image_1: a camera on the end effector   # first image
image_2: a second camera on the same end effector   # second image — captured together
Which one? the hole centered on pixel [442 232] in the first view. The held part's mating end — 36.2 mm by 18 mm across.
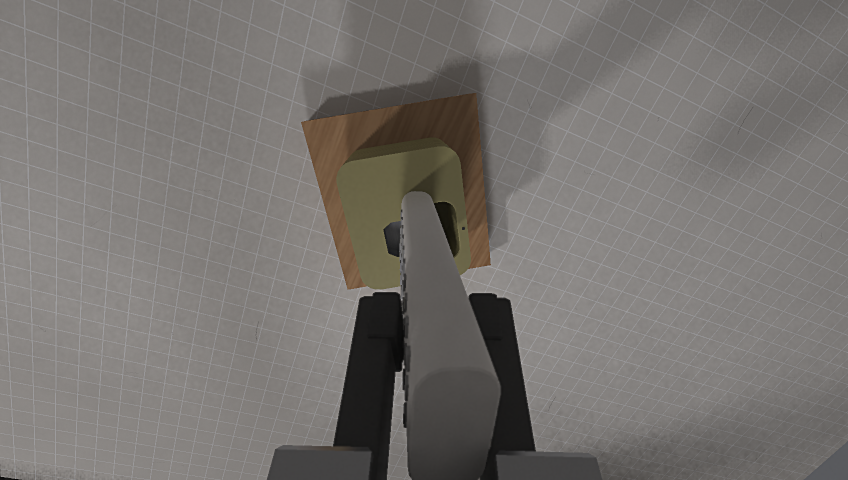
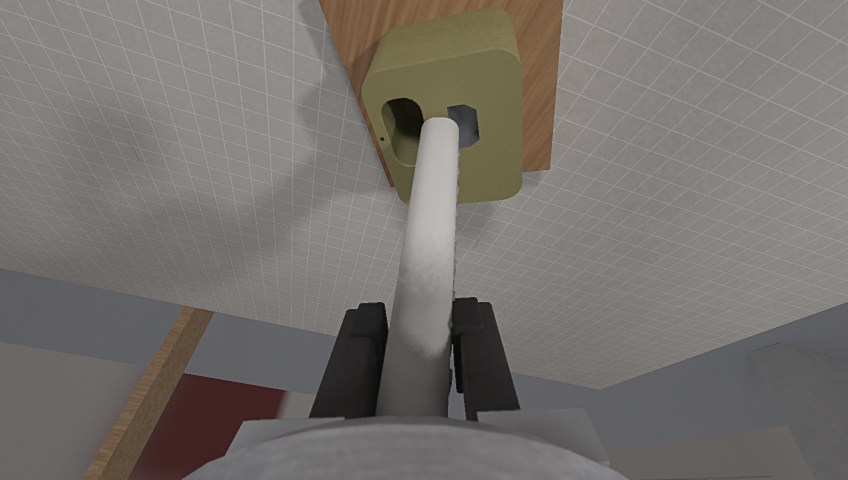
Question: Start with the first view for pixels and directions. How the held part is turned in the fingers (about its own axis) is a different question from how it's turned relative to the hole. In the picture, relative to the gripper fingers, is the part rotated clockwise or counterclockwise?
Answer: It's rotated clockwise.
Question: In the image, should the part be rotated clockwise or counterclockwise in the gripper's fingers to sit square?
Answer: counterclockwise
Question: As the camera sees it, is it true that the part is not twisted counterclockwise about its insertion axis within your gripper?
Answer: Yes
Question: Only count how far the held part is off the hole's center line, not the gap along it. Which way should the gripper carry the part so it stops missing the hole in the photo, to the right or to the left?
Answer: It should carry it to the right.
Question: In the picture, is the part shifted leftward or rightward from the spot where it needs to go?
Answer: It's shifted leftward.
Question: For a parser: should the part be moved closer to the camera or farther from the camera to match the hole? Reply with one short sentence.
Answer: It should be moved farther from the camera.
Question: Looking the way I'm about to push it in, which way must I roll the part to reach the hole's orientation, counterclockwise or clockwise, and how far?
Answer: Counterclockwise, 12°.
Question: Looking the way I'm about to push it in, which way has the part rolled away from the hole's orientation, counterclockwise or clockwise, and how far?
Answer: Clockwise, 12°.
